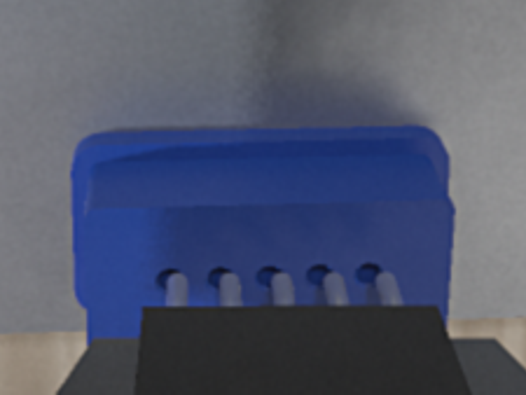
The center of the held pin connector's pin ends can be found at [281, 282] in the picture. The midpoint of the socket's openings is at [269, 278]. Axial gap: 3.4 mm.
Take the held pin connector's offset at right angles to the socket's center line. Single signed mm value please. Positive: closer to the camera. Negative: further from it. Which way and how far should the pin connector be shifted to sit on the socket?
-2.1
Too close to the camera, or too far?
Too close.
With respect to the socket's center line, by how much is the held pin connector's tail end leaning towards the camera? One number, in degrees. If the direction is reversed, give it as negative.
+3
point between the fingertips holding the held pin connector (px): [292, 364]
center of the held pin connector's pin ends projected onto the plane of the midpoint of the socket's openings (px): [277, 259]
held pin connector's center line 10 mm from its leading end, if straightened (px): [296, 359]
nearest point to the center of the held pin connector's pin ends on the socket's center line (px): [273, 302]
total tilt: 4 degrees
